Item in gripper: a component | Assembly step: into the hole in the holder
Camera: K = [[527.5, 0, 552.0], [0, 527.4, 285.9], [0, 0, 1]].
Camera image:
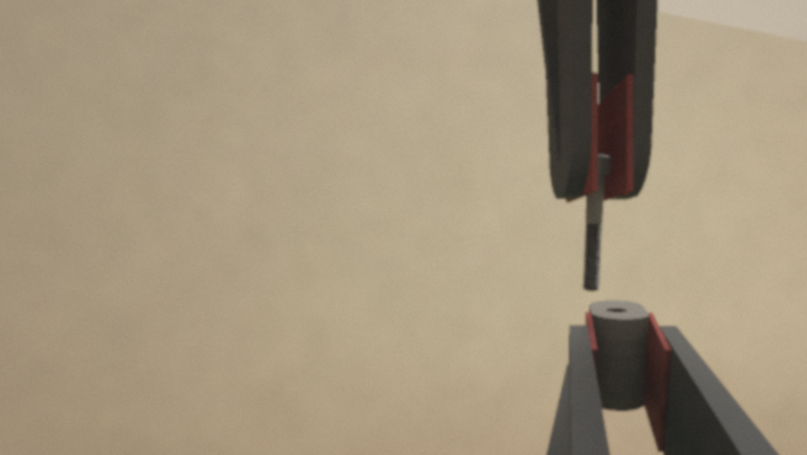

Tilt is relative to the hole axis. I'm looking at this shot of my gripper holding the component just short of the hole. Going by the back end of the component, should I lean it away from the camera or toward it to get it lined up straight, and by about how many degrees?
Away from the camera, 10°
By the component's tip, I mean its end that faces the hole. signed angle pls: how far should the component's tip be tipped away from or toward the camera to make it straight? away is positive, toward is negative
-10°
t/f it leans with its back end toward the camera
true
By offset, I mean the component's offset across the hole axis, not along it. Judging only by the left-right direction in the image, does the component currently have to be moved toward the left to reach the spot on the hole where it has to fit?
No
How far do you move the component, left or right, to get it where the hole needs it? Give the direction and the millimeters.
6.0 mm right
